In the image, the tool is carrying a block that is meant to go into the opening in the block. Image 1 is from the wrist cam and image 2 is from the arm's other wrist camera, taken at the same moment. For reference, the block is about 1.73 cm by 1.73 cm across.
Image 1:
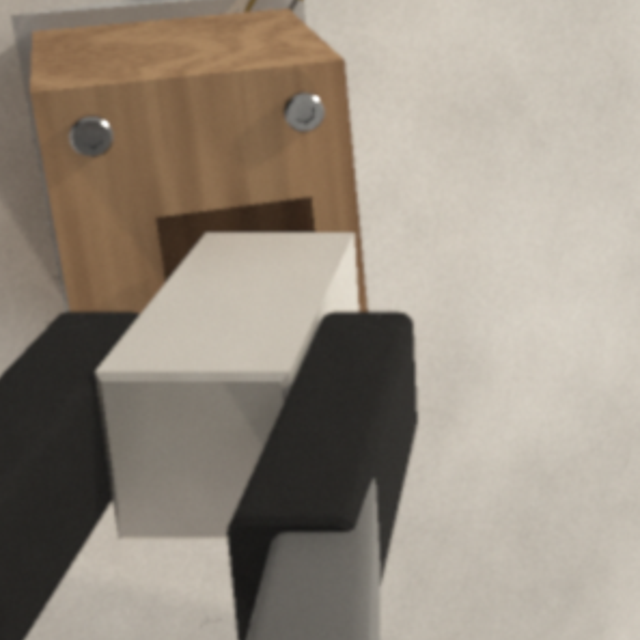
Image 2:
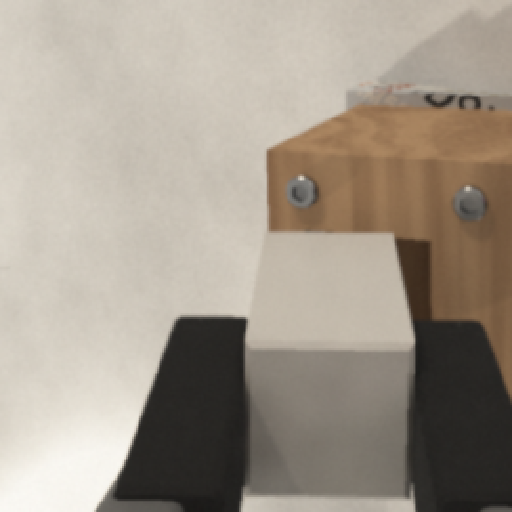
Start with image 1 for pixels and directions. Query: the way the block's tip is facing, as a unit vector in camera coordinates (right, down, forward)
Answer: [0.00, -0.35, 0.94]
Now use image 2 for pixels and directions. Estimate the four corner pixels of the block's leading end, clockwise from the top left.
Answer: (269, 235), (388, 236), (385, 349), (269, 347)
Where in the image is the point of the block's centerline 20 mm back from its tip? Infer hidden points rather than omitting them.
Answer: (328, 348)
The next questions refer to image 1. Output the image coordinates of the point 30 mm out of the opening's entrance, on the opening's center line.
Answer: (284, 376)
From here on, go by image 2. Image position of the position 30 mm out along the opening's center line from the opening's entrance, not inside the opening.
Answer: (285, 380)
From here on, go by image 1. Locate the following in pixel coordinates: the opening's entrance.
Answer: (244, 278)
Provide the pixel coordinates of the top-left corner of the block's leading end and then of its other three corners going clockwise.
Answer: (213, 236), (349, 236), (357, 361), (225, 361)
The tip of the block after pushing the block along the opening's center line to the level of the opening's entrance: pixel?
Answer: (280, 287)
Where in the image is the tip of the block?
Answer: (286, 300)
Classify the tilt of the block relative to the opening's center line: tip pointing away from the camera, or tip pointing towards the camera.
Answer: away
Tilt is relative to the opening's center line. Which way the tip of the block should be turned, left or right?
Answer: It should be turned to the left.
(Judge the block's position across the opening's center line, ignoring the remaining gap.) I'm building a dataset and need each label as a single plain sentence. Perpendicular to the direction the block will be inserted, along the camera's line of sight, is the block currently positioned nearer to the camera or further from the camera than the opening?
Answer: It is positioned further from the camera.
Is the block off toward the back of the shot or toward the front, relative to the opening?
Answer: Toward the back
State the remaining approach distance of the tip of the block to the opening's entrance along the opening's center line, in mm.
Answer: 4.4 mm
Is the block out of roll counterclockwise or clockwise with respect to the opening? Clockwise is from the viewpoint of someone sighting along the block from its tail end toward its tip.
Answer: clockwise
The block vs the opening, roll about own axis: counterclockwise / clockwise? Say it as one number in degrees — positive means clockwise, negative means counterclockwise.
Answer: 2
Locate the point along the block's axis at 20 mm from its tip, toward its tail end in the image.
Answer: (249, 369)
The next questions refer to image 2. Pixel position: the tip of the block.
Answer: (328, 292)
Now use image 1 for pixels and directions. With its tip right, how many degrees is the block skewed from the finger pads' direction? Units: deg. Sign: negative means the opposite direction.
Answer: 0
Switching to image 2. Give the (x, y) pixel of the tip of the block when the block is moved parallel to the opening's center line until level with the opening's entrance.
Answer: (338, 282)
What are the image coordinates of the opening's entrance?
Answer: (367, 298)
